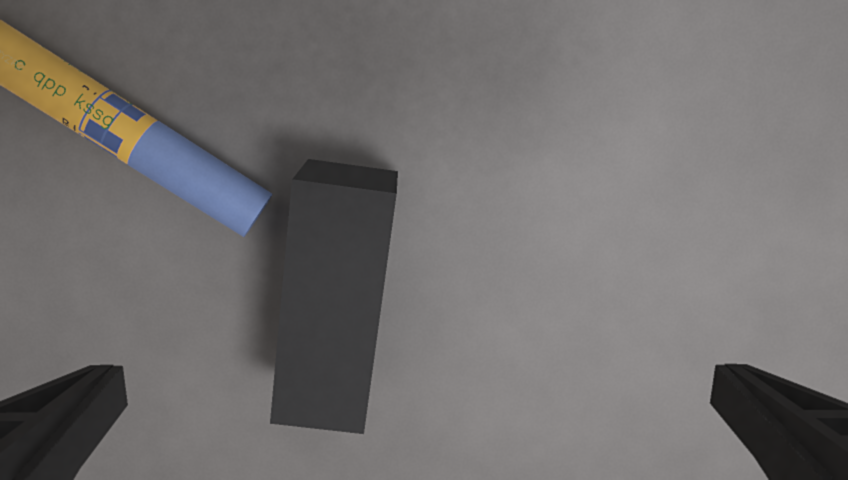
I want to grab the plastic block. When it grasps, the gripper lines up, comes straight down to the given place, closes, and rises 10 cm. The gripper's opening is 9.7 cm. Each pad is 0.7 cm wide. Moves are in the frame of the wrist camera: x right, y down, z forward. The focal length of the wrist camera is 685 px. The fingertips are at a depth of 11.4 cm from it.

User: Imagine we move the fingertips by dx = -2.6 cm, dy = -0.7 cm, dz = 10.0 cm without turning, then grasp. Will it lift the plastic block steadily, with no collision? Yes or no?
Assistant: Yes

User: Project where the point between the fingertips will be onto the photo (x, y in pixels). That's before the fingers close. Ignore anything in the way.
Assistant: [340, 293]

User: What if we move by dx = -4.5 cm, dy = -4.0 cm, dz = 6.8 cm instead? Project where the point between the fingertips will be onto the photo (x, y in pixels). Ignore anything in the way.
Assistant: [253, 177]

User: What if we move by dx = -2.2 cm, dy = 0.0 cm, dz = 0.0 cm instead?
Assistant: [288, 384]

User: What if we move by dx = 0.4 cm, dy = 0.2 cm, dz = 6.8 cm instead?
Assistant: [439, 339]
